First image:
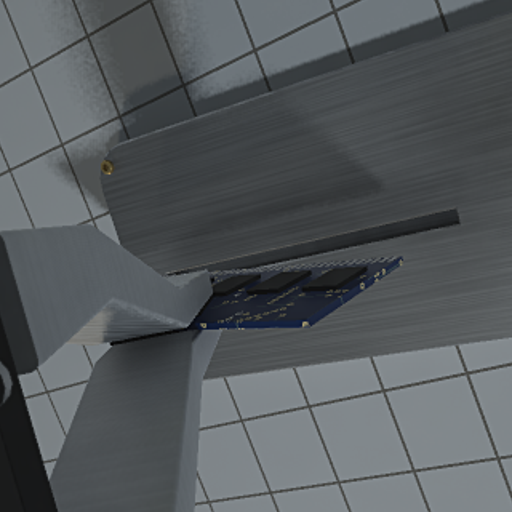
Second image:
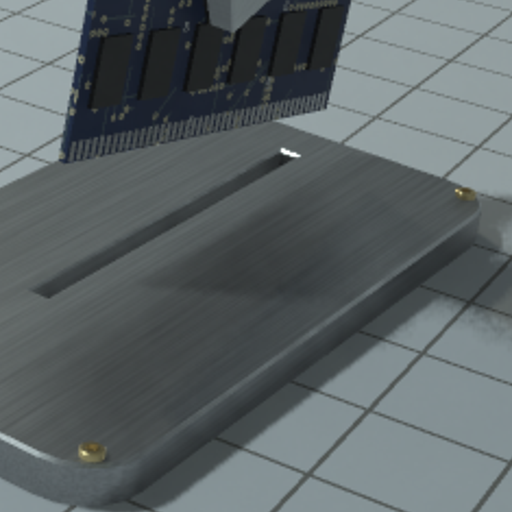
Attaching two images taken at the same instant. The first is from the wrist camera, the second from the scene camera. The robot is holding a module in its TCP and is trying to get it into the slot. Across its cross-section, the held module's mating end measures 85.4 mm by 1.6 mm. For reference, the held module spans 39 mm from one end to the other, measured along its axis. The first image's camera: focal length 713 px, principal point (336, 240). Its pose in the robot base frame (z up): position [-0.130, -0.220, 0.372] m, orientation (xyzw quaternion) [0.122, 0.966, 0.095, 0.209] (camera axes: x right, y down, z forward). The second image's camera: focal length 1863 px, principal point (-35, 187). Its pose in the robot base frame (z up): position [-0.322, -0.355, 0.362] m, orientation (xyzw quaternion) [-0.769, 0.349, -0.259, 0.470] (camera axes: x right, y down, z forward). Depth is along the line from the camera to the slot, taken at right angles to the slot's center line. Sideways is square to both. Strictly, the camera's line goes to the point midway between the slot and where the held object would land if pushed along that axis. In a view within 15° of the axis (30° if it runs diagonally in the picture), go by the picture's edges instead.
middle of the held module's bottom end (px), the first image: (249, 271)
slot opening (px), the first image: (298, 251)
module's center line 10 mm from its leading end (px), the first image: (224, 283)
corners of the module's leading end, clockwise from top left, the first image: (134, 277), (394, 256), (395, 263), (136, 283)
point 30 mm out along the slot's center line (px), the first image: (241, 284)
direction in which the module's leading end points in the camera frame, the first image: [0.50, -0.26, 0.83]
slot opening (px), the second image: (175, 216)
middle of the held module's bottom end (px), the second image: (203, 133)
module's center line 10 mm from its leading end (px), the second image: (214, 83)
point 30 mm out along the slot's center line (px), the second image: (194, 70)
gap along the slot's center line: 16 mm
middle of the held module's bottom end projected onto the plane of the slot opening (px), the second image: (193, 207)
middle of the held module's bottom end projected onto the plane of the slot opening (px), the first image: (277, 255)

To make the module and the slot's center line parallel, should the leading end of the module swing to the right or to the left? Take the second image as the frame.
right

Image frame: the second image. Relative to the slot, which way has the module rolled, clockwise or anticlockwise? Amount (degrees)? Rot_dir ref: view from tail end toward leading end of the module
5° clockwise

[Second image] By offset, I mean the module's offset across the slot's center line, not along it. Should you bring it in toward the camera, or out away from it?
In toward the camera

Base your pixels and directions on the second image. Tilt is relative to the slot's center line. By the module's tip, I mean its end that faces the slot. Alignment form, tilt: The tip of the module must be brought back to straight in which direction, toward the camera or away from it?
The tip must be brought back 7° away from the camera.

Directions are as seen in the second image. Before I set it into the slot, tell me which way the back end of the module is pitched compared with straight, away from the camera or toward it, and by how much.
Away from the camera by 7°
